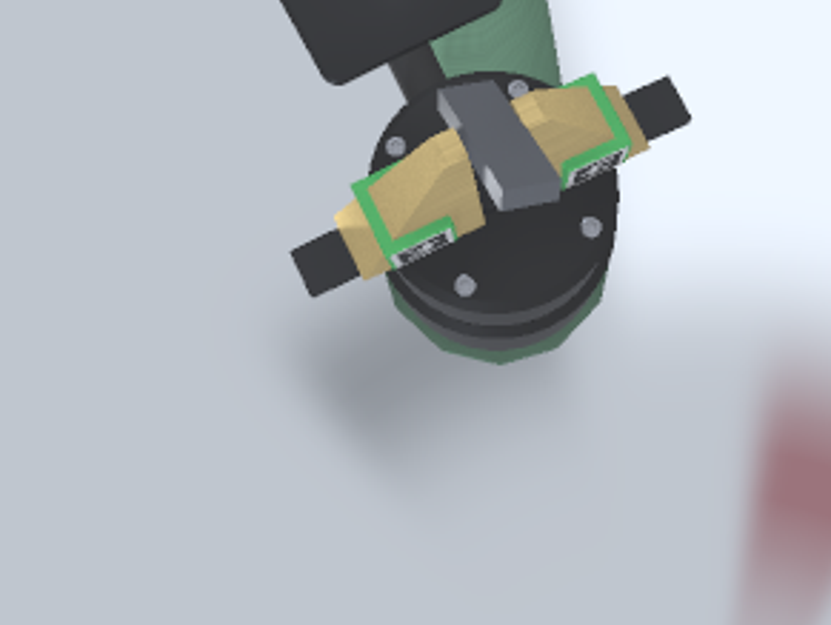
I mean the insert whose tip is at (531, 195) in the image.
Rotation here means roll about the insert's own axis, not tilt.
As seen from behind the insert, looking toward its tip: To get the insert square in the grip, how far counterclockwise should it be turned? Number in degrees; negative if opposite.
-19.6
